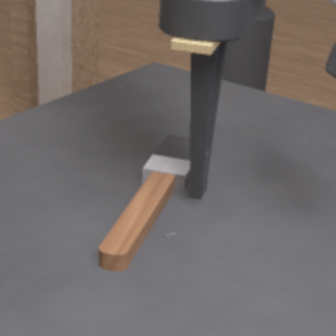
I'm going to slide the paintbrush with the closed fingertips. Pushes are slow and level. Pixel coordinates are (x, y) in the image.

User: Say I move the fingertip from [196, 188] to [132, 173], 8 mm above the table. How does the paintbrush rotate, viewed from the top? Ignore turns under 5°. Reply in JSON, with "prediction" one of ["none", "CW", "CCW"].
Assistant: {"prediction": "CCW"}
